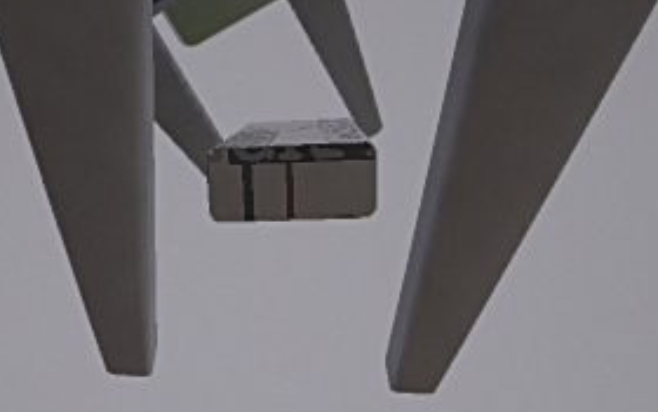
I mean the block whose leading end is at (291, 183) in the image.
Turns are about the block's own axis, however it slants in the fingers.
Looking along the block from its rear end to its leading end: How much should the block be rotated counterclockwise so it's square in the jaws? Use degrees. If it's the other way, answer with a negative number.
-29
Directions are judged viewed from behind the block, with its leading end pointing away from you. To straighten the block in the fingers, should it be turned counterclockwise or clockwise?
Clockwise
